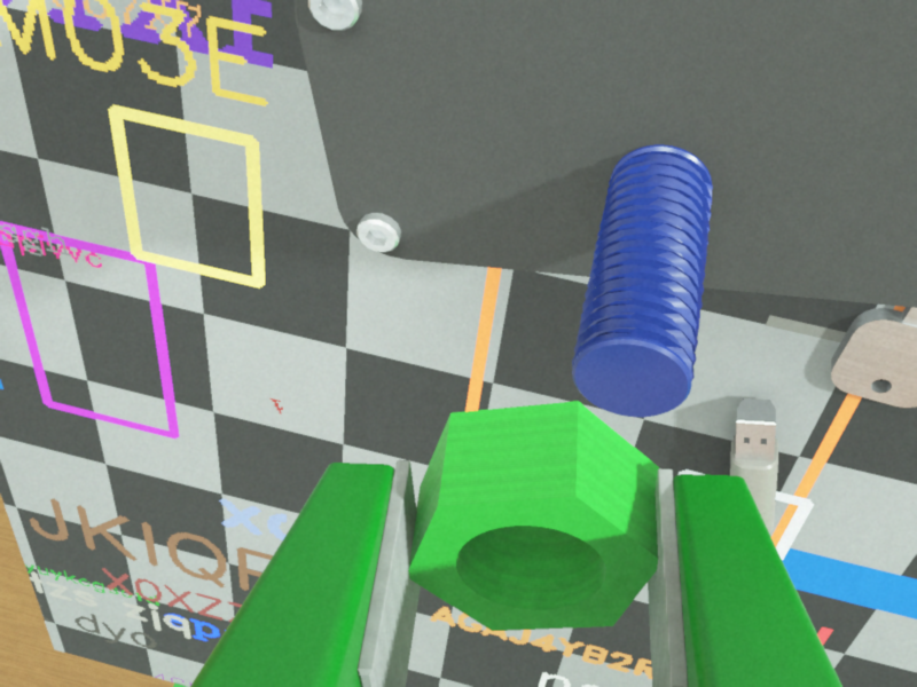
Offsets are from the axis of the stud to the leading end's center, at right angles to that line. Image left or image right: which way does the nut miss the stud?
Image left
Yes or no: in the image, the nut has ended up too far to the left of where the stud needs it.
Yes
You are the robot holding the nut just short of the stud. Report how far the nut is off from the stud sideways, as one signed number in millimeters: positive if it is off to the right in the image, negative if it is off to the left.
-7 mm
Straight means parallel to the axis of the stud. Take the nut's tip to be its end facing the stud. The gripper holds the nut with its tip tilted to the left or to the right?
The tip is tilted to the left.
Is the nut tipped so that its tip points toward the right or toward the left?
Its tip points toward the left.
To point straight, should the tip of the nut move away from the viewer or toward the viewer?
toward
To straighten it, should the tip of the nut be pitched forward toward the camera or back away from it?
The tip should be pitched forward toward the camera.
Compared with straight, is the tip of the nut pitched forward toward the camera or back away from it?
The tip is pitched back away from the camera.
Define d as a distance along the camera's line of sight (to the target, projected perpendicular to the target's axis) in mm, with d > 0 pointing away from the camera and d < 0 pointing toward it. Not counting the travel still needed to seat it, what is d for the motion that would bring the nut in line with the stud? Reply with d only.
-1
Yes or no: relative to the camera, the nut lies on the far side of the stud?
Yes
